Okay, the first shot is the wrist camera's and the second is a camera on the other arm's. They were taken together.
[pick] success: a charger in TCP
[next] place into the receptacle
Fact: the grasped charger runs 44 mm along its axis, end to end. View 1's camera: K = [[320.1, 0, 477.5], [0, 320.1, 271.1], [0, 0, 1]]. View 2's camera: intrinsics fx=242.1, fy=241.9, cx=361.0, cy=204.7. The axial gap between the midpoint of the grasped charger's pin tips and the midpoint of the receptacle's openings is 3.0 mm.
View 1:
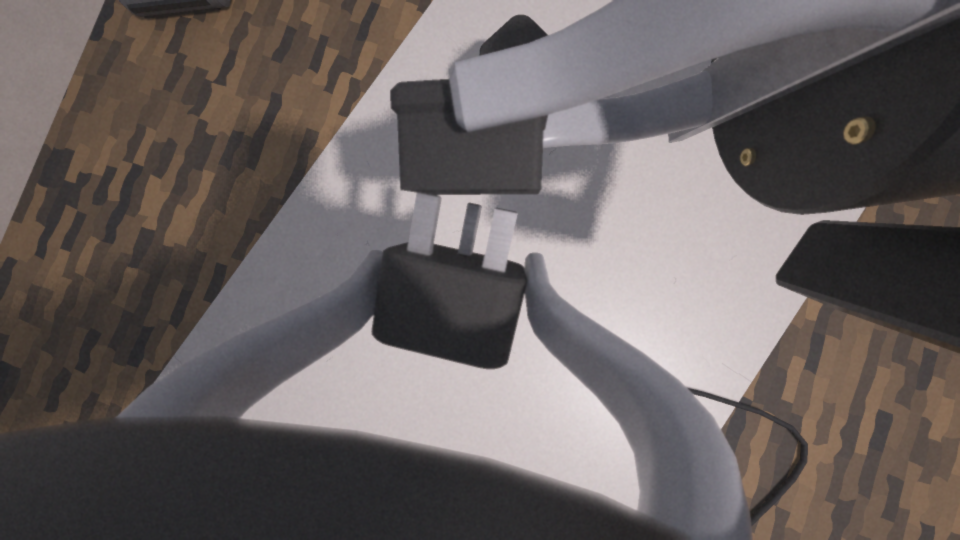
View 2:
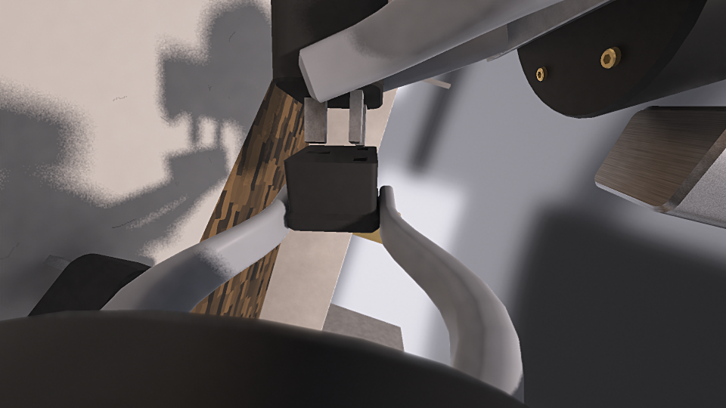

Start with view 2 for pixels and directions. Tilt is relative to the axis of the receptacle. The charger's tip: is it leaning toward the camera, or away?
toward
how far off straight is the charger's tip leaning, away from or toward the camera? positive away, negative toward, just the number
-11°
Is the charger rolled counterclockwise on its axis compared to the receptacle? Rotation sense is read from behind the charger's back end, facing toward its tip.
no
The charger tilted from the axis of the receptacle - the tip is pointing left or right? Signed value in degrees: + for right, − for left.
-3
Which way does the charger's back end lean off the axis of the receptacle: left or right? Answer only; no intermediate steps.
right
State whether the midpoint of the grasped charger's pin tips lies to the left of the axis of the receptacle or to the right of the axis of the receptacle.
left
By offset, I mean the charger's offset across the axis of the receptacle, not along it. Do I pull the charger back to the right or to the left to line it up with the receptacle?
right
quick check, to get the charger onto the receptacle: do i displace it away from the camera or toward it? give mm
toward the camera, 1.8 mm
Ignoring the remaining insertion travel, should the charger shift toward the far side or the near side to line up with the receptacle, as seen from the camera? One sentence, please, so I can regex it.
It should shift toward the near side.
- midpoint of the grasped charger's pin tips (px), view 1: [472, 202]
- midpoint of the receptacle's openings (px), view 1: [476, 192]
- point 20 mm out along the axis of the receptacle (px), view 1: [476, 258]
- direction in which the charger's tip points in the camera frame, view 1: [0.20, -0.96, -0.19]
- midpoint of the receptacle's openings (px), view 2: [337, 152]
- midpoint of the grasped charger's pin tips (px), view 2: [334, 144]
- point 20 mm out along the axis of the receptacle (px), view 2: [335, 97]
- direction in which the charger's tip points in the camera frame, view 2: [-0.04, 0.98, 0.19]
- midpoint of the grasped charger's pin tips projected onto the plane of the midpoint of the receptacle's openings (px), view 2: [334, 151]
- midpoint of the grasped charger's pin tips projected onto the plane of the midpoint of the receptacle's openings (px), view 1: [472, 192]
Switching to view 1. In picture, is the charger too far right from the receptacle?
No
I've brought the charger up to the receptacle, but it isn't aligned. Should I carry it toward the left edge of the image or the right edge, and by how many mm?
The right edge, 1.4 mm
